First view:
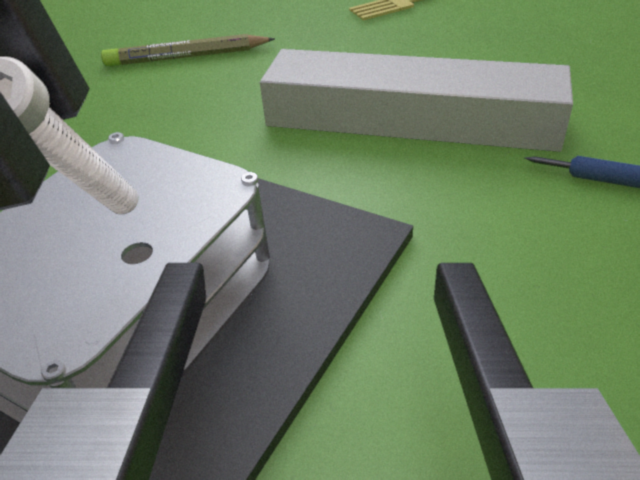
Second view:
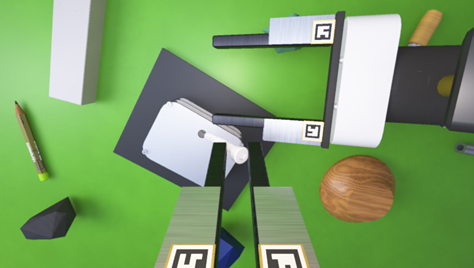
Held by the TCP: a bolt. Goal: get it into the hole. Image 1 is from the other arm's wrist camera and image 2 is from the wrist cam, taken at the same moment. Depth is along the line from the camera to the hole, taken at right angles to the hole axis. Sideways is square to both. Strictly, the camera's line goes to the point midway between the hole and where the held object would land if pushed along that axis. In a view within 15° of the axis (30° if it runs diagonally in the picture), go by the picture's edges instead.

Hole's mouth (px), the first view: (137, 253)
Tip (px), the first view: (123, 199)
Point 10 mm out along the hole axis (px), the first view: (127, 227)
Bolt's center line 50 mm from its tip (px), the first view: (9, 103)
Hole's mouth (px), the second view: (202, 133)
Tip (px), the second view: (208, 135)
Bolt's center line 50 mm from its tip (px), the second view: (238, 153)
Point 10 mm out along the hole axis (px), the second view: (200, 136)
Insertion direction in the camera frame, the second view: [0.00, -0.27, 0.96]
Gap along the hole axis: 27 mm
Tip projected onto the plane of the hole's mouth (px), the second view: (211, 128)
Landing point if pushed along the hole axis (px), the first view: (151, 277)
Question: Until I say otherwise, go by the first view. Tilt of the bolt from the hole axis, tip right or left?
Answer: Right
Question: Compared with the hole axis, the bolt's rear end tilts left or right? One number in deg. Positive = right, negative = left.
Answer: -14
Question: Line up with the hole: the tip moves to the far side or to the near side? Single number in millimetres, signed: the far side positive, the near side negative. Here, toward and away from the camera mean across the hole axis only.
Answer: 12
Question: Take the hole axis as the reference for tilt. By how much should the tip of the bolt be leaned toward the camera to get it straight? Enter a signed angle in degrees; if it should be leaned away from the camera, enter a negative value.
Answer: 30°
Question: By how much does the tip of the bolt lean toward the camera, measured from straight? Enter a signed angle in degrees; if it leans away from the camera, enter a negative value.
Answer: -30°
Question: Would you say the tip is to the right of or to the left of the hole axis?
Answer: Right
